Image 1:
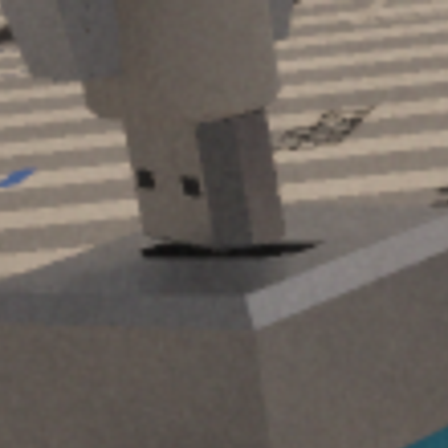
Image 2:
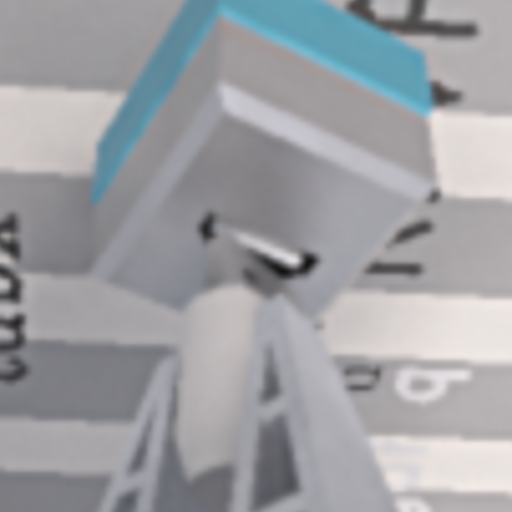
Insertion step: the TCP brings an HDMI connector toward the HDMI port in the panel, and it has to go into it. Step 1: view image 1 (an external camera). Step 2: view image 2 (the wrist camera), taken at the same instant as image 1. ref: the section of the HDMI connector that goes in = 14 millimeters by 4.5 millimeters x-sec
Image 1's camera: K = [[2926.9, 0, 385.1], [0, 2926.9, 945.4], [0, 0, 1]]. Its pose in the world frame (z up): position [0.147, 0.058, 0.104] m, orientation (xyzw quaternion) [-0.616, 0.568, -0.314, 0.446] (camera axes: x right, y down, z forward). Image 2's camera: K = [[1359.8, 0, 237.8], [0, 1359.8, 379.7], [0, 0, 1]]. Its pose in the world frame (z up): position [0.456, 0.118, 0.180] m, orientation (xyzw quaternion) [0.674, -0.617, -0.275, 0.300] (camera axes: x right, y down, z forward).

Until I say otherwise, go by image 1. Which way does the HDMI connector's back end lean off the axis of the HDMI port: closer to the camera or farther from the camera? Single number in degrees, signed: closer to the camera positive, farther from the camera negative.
2.1

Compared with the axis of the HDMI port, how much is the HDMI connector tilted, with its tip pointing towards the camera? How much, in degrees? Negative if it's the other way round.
-2.1

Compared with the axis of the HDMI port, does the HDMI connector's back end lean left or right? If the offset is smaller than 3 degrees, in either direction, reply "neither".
neither

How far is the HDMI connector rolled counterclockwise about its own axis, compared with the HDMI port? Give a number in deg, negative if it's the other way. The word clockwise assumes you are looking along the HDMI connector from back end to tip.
-21.3

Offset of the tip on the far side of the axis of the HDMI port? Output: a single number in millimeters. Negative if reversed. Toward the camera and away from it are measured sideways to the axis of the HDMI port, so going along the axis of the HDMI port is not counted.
-2

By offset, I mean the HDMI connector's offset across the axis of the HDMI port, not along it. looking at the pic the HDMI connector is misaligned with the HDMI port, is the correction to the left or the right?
to the right

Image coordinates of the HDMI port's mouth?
[221, 250]

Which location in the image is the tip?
[206, 236]

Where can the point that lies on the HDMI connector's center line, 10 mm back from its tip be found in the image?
[181, 91]

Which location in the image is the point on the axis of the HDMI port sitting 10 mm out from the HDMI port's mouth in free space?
[201, 106]

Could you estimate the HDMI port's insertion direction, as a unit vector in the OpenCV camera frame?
[0.12, 0.91, 0.40]

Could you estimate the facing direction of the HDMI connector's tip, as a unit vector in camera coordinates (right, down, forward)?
[0.15, 0.89, 0.44]

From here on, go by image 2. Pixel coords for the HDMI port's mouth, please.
[256, 249]

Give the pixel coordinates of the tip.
[250, 272]

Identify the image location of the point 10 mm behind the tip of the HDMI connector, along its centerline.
[249, 338]

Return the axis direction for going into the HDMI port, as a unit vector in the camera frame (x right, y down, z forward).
[0.00, -0.74, 0.67]

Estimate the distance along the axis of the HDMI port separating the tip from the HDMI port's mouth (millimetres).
1

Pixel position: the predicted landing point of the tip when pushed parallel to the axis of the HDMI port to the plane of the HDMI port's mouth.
[250, 263]

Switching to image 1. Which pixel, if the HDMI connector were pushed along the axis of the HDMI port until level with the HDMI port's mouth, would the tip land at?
[209, 257]
